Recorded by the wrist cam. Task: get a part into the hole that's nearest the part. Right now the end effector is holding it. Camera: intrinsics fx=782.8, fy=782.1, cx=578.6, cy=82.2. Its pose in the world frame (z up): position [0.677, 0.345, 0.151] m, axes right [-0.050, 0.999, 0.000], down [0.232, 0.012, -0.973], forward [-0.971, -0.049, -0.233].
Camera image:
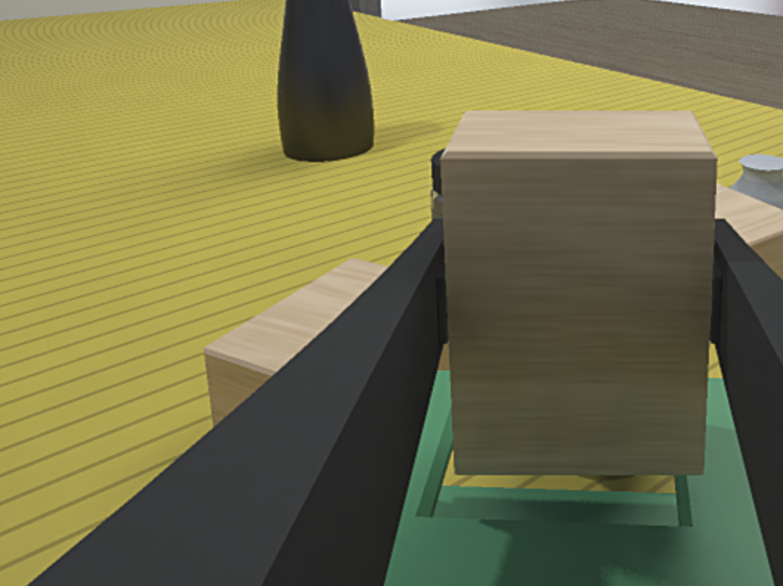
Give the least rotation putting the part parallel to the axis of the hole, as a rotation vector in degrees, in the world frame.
[0, 0, 0]
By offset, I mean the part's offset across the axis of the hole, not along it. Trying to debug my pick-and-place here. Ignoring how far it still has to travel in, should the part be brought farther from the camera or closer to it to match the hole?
Farther
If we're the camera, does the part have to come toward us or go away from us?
away from us
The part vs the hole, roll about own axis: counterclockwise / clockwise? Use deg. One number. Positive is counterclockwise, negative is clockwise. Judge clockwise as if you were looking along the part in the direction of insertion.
3
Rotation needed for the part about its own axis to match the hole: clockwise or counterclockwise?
Clockwise
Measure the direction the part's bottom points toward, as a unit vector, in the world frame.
[0.00, 0.00, -1.00]
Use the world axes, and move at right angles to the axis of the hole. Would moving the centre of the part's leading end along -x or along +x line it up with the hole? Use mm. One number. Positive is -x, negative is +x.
1
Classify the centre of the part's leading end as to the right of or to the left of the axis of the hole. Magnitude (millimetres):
Right, 4 mm
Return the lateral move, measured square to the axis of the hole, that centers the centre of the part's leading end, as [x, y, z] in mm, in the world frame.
[-0.9, -4.1, 0.0]
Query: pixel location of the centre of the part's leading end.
(579, 429)
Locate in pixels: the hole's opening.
(559, 459)
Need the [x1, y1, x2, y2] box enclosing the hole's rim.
[428, 411, 680, 517]
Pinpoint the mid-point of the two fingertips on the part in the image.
(579, 246)
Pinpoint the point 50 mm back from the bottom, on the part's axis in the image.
(579, 192)
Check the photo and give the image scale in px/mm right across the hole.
5.0
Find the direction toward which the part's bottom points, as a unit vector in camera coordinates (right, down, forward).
[0.00, 0.97, 0.23]
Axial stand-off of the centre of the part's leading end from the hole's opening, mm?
8 mm
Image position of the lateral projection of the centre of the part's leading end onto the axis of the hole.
(558, 426)
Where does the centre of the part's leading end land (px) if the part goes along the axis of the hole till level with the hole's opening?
(579, 463)
